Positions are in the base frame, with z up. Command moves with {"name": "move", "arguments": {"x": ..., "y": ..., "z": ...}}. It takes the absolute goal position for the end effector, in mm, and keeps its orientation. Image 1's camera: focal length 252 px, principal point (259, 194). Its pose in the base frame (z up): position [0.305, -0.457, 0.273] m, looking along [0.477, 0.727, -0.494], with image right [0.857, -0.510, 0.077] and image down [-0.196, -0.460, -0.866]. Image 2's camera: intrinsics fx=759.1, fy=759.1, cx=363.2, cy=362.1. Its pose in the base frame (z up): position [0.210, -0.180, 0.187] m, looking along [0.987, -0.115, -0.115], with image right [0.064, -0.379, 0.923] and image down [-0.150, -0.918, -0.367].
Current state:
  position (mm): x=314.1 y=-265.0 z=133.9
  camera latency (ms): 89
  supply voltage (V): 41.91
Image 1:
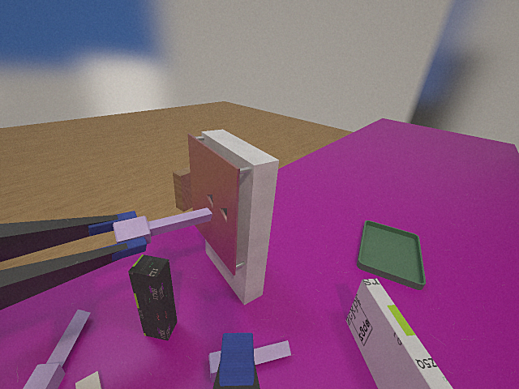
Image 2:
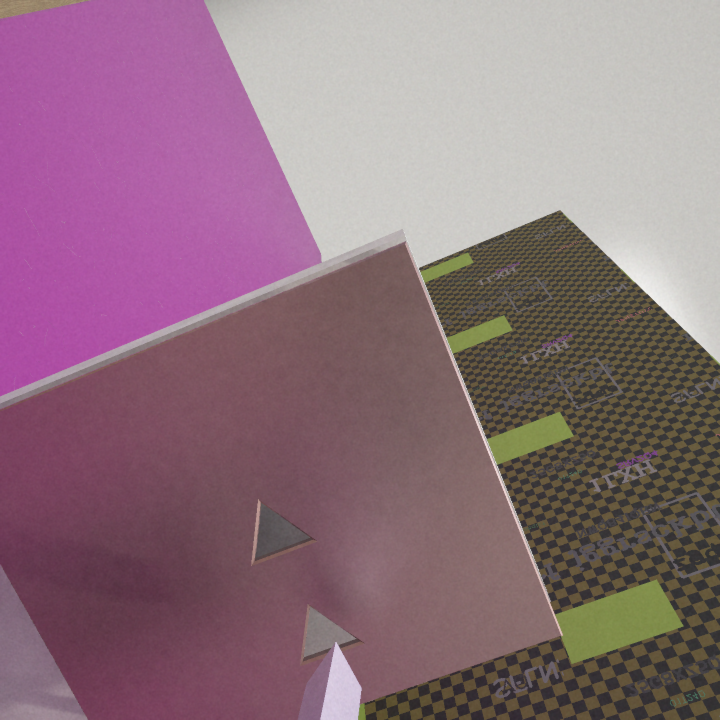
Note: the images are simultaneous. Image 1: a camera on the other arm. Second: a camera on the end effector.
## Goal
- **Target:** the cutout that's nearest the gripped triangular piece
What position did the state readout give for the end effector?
x=314.1 y=-265.0 z=133.9

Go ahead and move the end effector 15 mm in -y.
{"name": "move", "arguments": {"x": 314.1, "y": -280.0, "z": 133.9}}

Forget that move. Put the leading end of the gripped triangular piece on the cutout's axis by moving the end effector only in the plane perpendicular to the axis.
{"name": "move", "arguments": {"x": 314.1, "y": -264.8, "z": 129.9}}

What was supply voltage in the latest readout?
41.91 V
